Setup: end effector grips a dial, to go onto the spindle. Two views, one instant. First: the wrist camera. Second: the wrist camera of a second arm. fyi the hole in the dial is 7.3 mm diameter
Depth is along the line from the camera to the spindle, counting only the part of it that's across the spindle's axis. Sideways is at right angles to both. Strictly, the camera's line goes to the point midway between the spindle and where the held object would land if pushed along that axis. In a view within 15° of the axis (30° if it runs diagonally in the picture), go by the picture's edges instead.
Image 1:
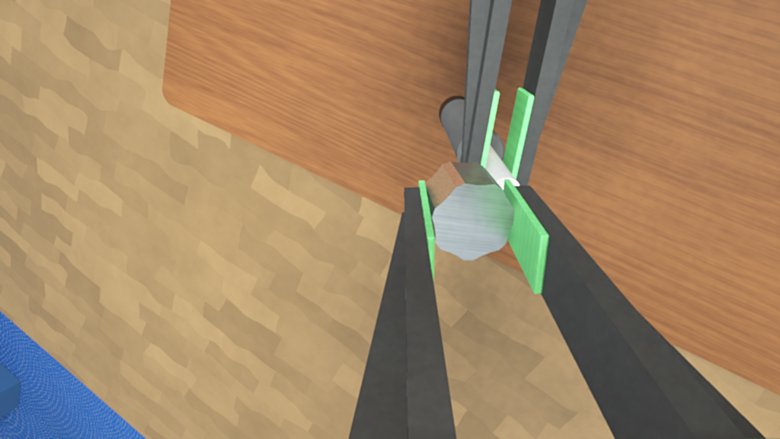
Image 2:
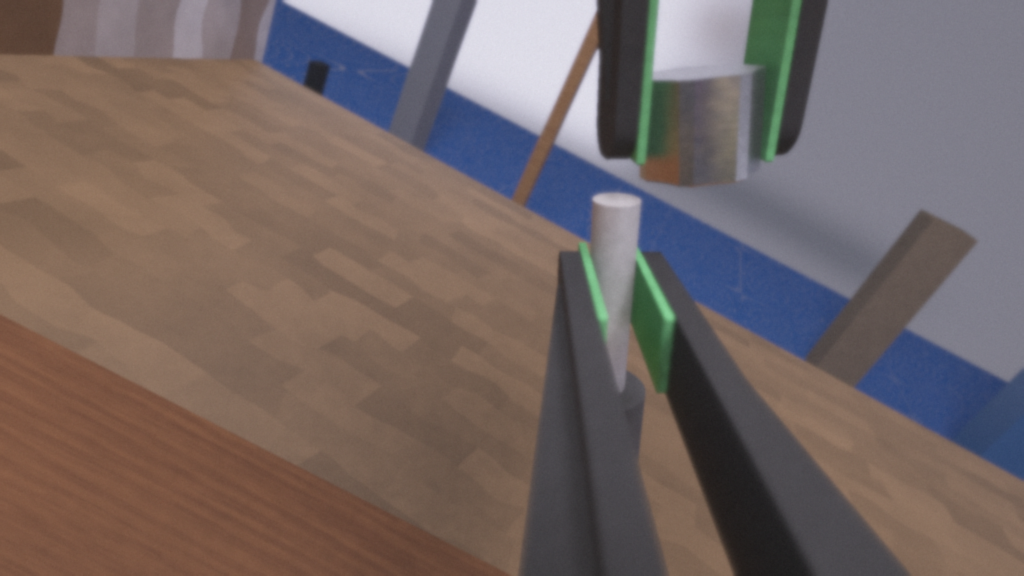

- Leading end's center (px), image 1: (458, 195)
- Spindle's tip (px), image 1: (505, 191)
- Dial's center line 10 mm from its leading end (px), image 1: (469, 214)
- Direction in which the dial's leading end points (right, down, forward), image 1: [-0.09, -0.41, 0.91]
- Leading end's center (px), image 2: (696, 171)
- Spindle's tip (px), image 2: (616, 199)
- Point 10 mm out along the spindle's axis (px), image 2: (621, 130)
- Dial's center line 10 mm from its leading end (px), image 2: (697, 99)
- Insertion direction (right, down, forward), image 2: [0.00, 0.91, 0.41]
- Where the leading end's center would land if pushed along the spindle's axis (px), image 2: (693, 198)
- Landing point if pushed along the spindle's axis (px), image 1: (456, 189)
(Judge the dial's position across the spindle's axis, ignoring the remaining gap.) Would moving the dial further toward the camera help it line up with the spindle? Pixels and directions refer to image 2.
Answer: Yes
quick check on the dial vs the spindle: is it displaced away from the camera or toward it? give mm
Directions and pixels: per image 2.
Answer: away from the camera, 3.0 mm
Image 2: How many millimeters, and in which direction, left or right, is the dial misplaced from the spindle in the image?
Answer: 10.8 mm, right
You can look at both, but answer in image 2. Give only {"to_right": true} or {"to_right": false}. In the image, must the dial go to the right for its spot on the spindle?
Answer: {"to_right": false}
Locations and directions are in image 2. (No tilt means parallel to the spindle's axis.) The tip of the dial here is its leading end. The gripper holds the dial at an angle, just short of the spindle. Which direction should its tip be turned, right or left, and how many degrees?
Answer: Left, 6 degrees
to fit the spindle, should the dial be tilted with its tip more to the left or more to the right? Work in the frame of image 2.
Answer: left
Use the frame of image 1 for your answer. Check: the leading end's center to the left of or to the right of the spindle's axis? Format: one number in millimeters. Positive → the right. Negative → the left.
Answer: -9.7
